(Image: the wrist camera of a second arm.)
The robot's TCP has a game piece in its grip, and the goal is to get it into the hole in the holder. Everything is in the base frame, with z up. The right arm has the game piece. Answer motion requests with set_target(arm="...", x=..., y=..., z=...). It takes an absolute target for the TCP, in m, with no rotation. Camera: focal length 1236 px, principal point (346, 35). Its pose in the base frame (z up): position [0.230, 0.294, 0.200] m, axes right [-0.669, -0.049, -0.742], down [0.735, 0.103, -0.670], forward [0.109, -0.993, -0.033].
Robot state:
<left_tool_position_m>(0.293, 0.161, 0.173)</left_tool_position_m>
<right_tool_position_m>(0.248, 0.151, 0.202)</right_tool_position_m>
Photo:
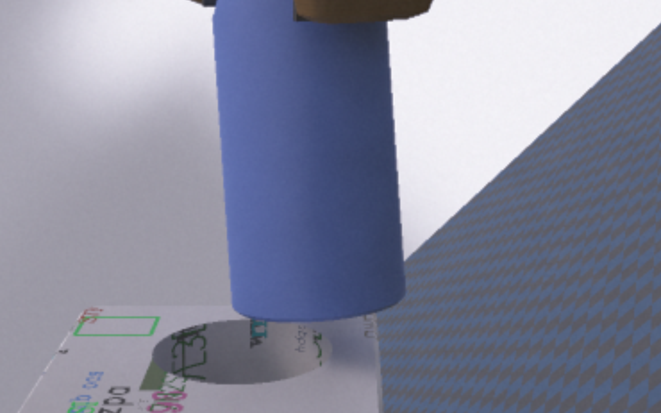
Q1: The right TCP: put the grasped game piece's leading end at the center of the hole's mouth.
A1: set_target(arm="right", x=0.257, y=0.154, z=0.205)
